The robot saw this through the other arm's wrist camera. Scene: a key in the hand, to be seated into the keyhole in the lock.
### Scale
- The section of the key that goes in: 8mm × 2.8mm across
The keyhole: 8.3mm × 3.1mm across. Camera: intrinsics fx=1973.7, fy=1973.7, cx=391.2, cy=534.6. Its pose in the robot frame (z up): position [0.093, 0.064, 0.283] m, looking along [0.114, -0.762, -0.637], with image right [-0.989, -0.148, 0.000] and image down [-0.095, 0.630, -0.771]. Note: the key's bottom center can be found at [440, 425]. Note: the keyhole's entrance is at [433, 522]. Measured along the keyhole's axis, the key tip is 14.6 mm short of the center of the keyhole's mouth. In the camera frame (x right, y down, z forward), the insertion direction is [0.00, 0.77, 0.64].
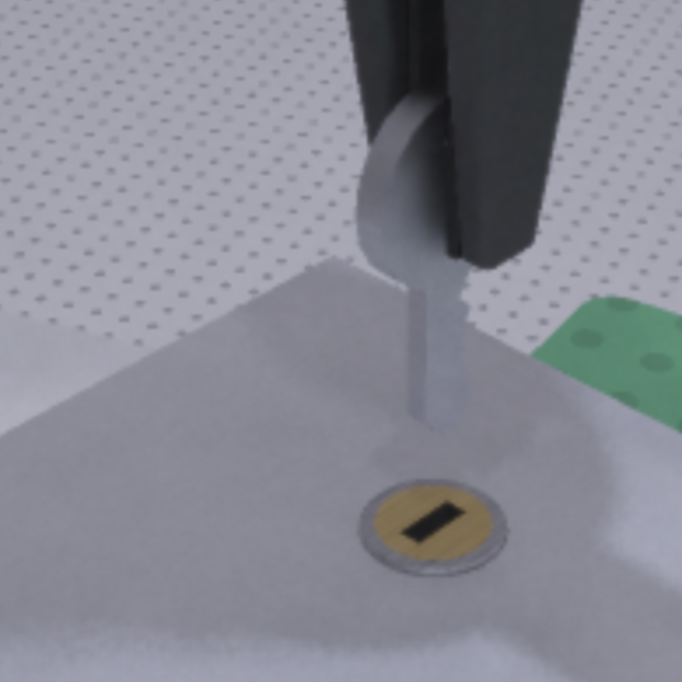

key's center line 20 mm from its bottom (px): [442, 274]
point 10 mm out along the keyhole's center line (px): [434, 454]
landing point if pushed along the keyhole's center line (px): [438, 524]
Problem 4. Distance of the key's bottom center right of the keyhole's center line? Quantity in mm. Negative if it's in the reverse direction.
0.6
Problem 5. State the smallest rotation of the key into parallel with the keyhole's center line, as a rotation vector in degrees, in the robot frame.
[0, 0, 0]
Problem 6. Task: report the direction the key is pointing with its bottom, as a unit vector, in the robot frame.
[0.00, -0.01, -1.00]
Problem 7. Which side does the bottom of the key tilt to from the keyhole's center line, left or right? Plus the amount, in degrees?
0°
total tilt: 0°
